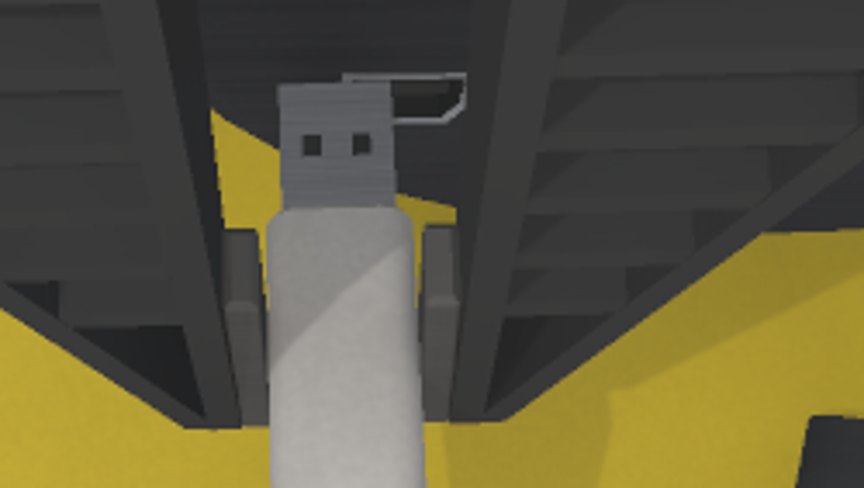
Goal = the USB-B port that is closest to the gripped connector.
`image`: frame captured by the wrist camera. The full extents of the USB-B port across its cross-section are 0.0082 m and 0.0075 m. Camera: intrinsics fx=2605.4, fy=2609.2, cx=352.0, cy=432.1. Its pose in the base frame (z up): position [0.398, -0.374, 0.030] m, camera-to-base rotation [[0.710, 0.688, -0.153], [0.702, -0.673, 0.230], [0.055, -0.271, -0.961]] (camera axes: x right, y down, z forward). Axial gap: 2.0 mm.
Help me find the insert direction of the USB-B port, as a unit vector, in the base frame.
[-0.73, 0.68, 0.00]
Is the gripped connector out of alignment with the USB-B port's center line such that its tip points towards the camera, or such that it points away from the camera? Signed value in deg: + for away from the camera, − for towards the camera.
+14
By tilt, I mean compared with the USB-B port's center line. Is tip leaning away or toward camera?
away
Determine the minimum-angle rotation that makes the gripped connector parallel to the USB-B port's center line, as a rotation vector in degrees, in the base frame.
[10, 10, 1]
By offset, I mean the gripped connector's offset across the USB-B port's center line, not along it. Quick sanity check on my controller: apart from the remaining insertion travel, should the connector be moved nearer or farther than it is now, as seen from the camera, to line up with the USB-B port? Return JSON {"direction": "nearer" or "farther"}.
{"direction": "farther"}
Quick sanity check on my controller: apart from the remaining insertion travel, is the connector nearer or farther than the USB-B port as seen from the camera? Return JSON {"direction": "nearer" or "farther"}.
{"direction": "nearer"}
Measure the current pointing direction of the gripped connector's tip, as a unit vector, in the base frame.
[-0.69, 0.68, -0.24]
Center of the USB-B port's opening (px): (405, 98)
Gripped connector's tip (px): (335, 110)
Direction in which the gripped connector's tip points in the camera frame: [-0.03, -0.87, 0.50]
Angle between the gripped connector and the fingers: 77 degrees
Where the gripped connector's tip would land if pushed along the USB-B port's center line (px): (334, 85)
